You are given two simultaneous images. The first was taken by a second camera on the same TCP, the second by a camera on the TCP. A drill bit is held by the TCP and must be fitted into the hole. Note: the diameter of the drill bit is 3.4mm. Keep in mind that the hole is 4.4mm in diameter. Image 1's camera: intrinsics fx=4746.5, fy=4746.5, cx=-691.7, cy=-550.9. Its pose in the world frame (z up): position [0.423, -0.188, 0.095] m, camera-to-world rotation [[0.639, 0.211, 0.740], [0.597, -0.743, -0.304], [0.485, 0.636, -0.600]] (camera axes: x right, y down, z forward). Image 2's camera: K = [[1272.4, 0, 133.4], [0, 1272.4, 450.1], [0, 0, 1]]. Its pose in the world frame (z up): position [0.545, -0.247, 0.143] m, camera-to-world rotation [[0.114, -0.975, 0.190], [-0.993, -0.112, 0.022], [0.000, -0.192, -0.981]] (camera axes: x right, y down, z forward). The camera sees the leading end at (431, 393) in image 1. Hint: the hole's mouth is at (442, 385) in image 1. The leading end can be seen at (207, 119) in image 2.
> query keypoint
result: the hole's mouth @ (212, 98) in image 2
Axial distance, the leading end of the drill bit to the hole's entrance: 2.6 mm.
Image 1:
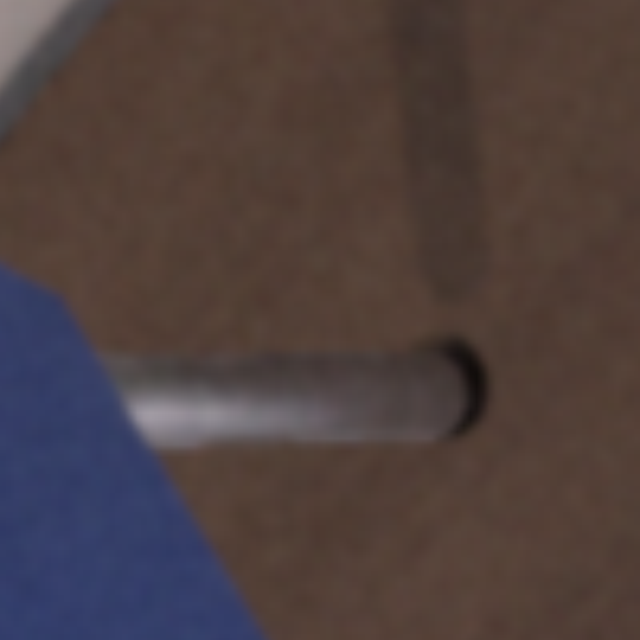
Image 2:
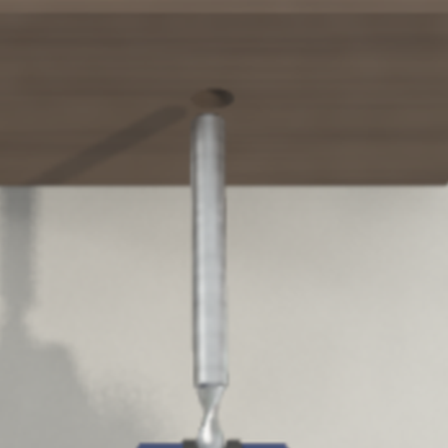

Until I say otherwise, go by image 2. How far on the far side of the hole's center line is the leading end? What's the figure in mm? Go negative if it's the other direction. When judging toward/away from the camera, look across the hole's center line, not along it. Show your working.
Image 2: leading end at (207, 119), hole at (212, 98)
Image 1: leading end at (431, 393), hole at (442, 385)
Let g be the gap along the axis, d the offset away from image 2's camera, and s the offset to the right in image 2
s ≈ -0.6 mm
In image 2 it looks 1.9 mm out along the axis: 0.9 g + 0.45 d = 1.9
In image 1 it looks 0.3 mm across the axis (down is positive): -0.71 d + 0.7 s = 0.3
Solving: g = 2.6 mm, d = -1.0 mm
=> -1.0
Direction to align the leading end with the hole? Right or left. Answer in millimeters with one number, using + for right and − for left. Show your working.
Leading end at (207, 119), hole at (212, 98)
Gap along the axis ≈ 2.6 mm
Pushed straight in, it lands at (207, 94)
Its miss has a component of 5.5 px left
Scale that way ≈ 10.08 px/mm
Offset = 5.5 / 10.08 = 0.5 mm
=> 0.5
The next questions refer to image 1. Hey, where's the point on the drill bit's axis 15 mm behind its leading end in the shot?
(219, 399)
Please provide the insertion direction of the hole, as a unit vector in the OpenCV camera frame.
[0.70, 0.12, 0.70]
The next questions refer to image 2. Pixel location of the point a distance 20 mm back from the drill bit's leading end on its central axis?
(209, 314)
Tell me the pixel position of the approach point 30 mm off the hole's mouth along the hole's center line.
(216, 391)
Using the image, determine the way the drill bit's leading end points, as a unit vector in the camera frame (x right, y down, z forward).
[0.00, -0.98, 0.19]
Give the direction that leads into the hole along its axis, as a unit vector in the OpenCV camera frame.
[0.00, -0.98, 0.19]
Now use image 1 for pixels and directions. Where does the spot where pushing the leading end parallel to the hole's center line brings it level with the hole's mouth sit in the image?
(466, 393)
